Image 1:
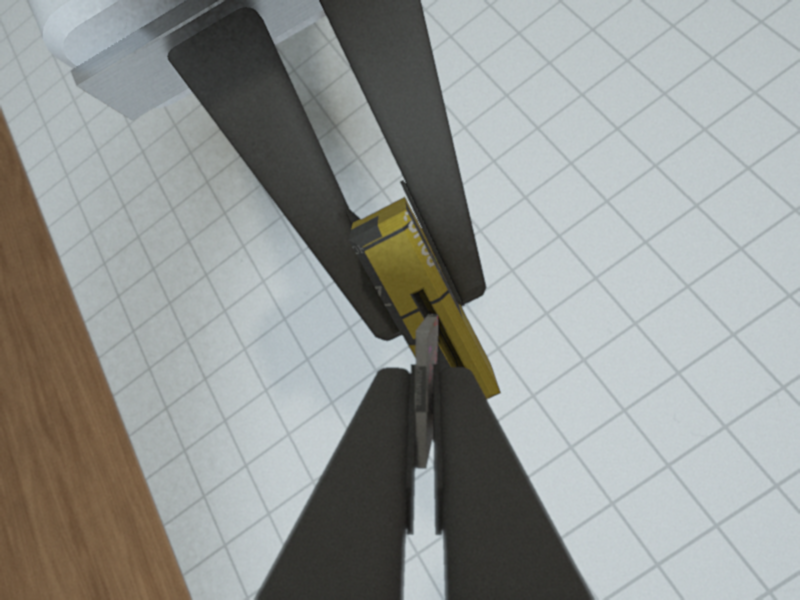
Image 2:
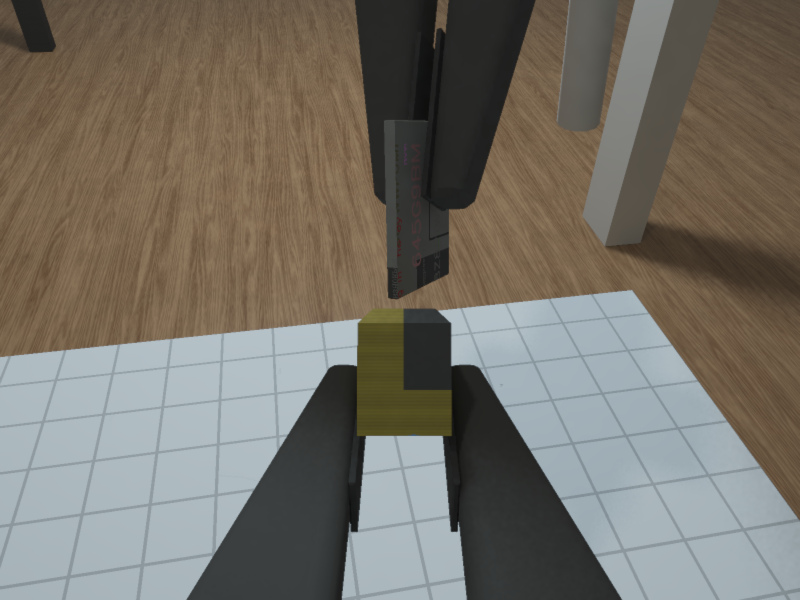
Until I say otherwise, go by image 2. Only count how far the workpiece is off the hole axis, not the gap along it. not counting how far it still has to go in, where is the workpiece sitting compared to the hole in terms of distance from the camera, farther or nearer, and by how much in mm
farther, 3 mm
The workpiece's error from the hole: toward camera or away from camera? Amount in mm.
Away from camera, 3 mm.
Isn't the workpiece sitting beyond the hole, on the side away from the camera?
Yes
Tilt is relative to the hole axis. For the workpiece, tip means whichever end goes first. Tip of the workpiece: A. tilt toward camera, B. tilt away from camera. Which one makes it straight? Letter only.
A
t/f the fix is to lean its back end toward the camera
false
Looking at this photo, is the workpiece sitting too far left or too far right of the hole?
It's sitting too far right.
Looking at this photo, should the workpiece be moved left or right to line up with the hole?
It should be moved left.
